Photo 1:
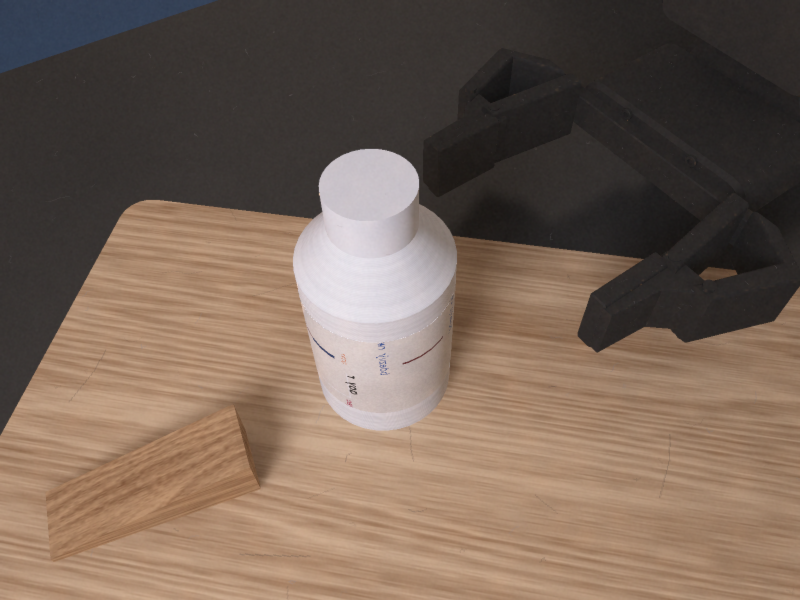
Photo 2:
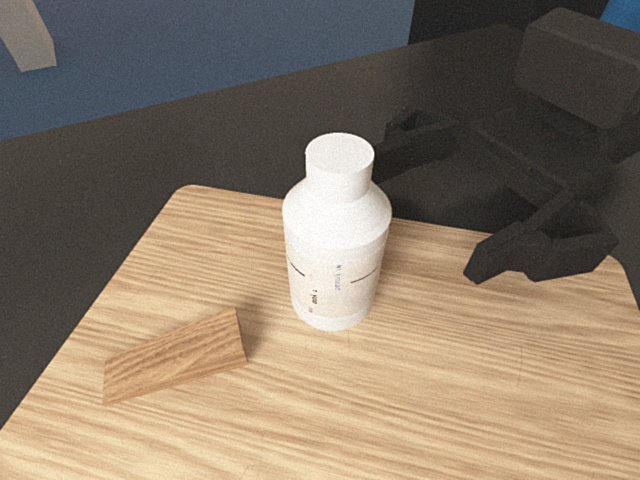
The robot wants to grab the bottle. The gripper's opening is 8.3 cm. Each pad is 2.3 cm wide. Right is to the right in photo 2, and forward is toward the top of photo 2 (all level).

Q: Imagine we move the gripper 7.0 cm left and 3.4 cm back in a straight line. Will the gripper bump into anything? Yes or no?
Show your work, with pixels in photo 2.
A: Path of the gripper's tip: (415, 211) to (291, 257)
Height above the table: 4.4 cm to 4.4 cm
Nothing is in the way.
Answer: No
